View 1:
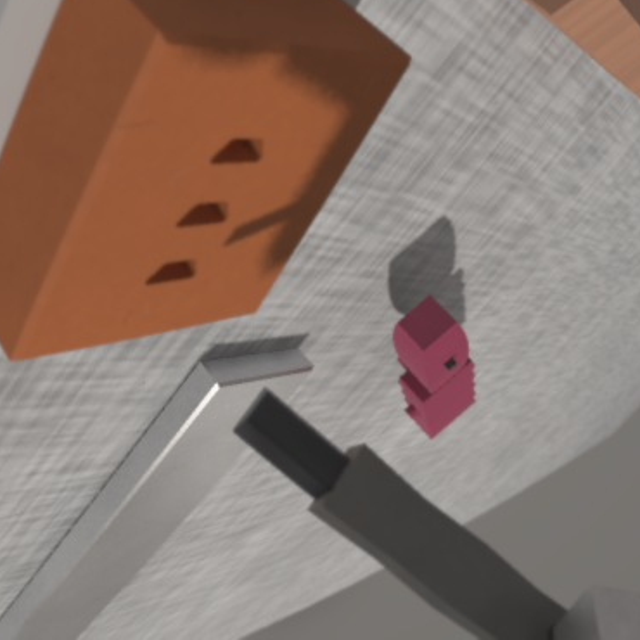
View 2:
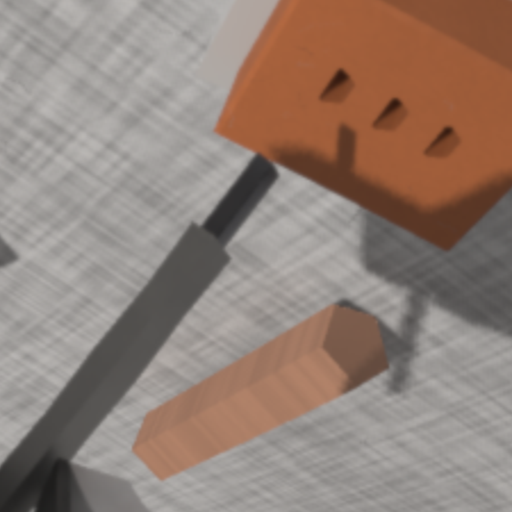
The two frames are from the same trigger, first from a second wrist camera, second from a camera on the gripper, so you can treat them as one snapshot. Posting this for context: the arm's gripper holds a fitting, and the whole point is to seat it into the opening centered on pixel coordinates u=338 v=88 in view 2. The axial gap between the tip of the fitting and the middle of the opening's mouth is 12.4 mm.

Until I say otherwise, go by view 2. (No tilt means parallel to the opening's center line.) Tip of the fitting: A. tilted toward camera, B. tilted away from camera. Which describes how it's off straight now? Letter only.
A
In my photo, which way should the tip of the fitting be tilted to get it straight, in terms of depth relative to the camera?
Away from the camera
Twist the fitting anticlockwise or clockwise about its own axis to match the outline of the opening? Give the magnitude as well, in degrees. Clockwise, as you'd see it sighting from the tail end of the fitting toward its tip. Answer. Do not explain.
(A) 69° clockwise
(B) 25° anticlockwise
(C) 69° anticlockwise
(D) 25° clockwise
D
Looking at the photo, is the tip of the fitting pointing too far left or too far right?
It's pointing too far right.
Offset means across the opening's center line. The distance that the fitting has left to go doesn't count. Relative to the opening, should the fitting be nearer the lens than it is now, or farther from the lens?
Nearer
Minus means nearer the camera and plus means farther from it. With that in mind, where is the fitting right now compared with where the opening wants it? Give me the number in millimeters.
+0.8 mm
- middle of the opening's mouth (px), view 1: (174, 271)
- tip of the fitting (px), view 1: (252, 406)
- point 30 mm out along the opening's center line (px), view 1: (404, 552)
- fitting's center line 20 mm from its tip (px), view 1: (423, 547)
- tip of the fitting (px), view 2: (270, 165)
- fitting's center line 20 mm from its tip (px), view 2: (146, 325)
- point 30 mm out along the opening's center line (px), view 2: (261, 317)
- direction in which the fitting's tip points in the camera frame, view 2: [0.62, -0.79, 0.00]
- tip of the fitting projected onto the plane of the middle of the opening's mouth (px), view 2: (300, 80)
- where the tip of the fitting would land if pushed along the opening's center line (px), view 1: (170, 301)
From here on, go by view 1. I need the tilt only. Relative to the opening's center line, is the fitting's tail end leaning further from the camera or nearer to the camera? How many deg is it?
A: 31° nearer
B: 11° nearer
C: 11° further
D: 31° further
D
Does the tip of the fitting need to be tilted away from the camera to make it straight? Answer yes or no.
yes
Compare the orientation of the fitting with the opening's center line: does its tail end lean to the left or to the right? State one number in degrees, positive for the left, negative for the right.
-10
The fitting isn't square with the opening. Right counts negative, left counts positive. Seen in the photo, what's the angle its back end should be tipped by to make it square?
10°
